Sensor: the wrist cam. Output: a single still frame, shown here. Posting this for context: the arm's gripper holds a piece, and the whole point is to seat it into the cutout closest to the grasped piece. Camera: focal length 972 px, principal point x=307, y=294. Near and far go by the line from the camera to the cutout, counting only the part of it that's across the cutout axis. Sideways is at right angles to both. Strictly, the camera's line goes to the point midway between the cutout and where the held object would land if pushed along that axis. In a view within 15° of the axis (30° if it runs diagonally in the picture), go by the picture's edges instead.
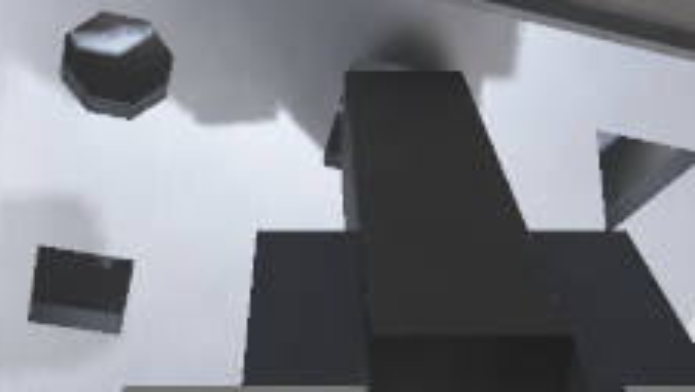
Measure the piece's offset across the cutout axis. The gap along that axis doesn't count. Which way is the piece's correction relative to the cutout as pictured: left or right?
Left
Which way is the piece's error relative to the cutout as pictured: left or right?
Right
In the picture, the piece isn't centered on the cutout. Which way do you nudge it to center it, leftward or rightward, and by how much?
Leftward, 1.0 mm
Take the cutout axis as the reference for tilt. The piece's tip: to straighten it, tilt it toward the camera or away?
Toward, by 6°.
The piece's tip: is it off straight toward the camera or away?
Away, by 6°.
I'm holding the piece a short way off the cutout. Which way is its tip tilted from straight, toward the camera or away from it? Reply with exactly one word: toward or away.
away
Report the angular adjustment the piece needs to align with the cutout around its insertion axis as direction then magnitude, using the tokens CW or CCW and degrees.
CW 15
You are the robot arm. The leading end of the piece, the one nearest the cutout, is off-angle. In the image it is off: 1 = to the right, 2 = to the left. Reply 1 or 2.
1
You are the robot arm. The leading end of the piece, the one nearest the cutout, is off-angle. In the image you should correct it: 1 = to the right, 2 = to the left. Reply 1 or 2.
2
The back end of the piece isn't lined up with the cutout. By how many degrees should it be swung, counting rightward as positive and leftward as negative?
+4°
